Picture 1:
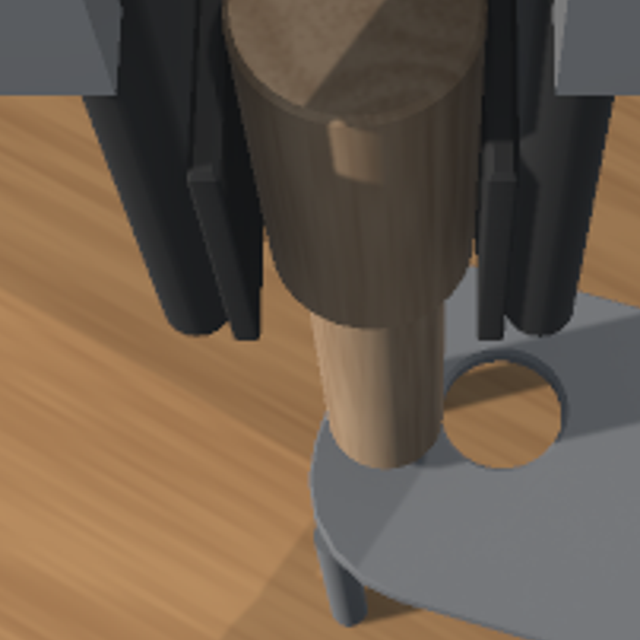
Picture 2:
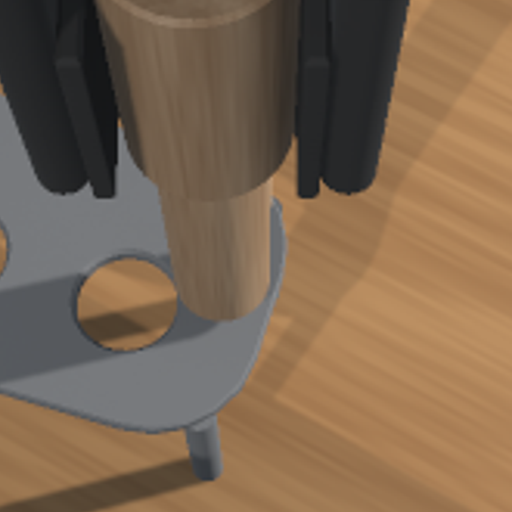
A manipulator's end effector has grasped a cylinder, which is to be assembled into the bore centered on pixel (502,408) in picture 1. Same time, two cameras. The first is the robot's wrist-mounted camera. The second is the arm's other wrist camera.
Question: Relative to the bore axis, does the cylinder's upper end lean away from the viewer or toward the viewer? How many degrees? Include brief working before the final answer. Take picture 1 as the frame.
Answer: Bottom at x=386, y=415
50 mm back along its center line: x=367, y=180
If it were straight, that would be at x=366, y=173
The difference has a component of 6.4 px toward the viewer
At about 10.6 px/mm, that's 6.4 / 10.6 = 0.6 mm
Its upper end leans asin(0.6 / 50) = 1° that way, so its bottom points away from the viewer
Answer: 1° toward
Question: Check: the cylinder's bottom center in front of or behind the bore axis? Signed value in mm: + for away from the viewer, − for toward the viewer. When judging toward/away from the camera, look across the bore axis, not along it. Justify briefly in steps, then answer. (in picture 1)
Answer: Picture 1: bottom at x=386, y=415, bore at x=502, y=408
Picture 2: bottom at x=222, y=276, bore at x=125, y=299
Let g be the gap along the axis, d the offset away from picture 1's camera, and s the offset to the right in picture 1
s ≈ -13.7 mm
In picture 1 it looks -2.1 mm out along the axis: 0.41 g + 0.91 d + 0.09 s = -2.1
In picture 2 it looks -0.5 mm out along the axis: 0.38 g - 0.88 d + 0.28 s = -0.5
Solving: g = 3.2 mm, d = -2.4 mm
Answer: -2.4
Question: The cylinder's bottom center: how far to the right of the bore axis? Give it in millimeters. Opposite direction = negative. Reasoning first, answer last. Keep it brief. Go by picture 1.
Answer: Bottom at x=386, y=415, bore at x=502, y=408
Gap along the axis ≈ 3.2 mm
Pushed straight in, it lands at x=386, y=426
Its miss has a component of 115.0 px to the left
Scale that way ≈ 8.37 px/mm
Offset = 115.0 / 8.37 = 13.7 mm
Answer: -13.7
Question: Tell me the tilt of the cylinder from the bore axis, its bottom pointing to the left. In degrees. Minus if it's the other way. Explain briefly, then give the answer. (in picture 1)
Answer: Bottom at x=386, y=415
50 mm back along its center line: x=367, y=180
If it were straight, that would be at x=366, y=173
The difference has a component of 1.6 px to the right
At about 11.92 px/mm, that's 1.6 / 11.92 = 0.1 mm
Its upper end leans asin(0.1 / 50) = 0° that way
Answer: 0
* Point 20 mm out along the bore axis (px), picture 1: x=510, y=331
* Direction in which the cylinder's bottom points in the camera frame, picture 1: [0.00, 0.25, 0.97]
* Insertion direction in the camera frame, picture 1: [0.00, 0.26, 0.96]
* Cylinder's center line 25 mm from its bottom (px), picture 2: x=215, y=193
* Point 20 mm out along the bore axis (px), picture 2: x=108, y=241
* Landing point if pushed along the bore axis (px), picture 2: x=222, y=285
